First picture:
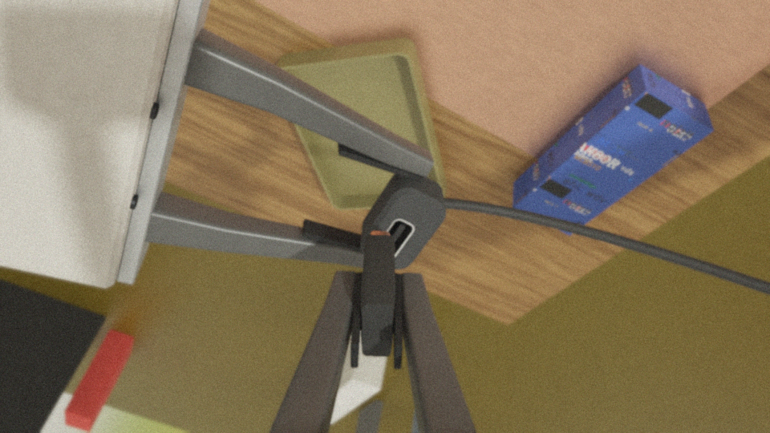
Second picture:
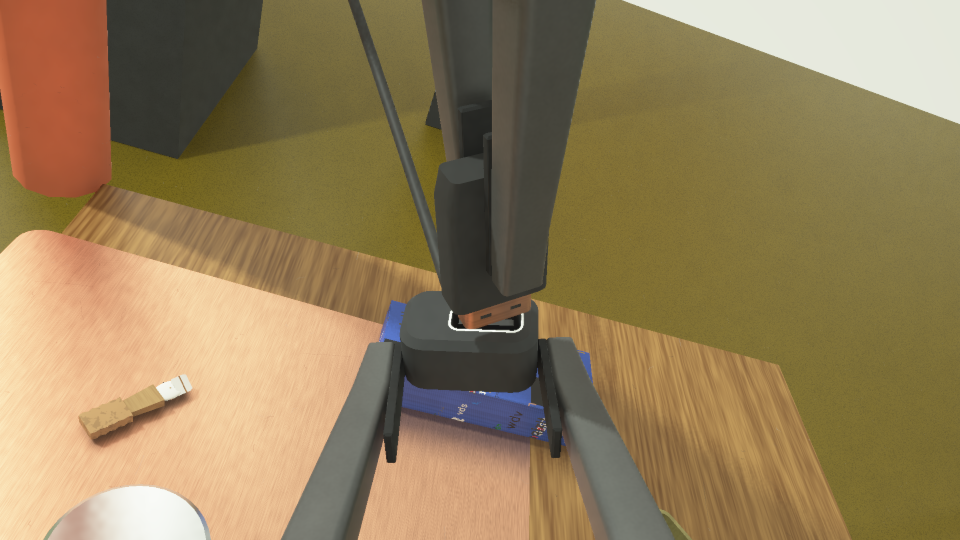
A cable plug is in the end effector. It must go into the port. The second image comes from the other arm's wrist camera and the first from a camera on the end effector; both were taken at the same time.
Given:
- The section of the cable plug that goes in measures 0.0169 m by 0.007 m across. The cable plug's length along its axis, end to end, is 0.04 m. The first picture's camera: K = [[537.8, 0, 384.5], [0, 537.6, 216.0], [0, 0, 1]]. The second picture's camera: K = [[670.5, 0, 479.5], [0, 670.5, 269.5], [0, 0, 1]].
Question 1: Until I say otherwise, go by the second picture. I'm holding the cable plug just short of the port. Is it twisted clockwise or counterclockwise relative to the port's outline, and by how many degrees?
Counterclockwise, 28 degrees.
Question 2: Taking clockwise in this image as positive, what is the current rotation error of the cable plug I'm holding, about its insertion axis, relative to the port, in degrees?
-28°
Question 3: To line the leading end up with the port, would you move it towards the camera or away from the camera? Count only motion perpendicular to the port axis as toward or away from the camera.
Away
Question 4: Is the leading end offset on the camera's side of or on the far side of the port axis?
Camera's side
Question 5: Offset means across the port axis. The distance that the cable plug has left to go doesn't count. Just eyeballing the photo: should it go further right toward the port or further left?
It should go further left.
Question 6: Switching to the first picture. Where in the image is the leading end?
(379, 250)
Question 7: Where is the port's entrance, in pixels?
(393, 240)
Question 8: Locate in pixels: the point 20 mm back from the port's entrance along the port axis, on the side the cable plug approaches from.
(394, 274)
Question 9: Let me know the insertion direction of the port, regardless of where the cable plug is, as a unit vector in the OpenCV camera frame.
[0.01, -0.53, 0.85]
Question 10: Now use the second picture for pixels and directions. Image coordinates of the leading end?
(494, 311)
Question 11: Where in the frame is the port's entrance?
(486, 319)
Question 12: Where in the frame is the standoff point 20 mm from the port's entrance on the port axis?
(484, 255)
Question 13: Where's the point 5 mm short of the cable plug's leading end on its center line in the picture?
(494, 296)
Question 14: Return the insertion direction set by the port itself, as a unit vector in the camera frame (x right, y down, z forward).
[0.02, 0.77, 0.64]
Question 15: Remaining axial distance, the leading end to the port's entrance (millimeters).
6.8 mm
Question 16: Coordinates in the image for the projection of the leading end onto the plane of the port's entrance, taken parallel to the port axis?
(494, 332)
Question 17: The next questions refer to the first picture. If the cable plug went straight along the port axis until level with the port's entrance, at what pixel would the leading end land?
(379, 239)
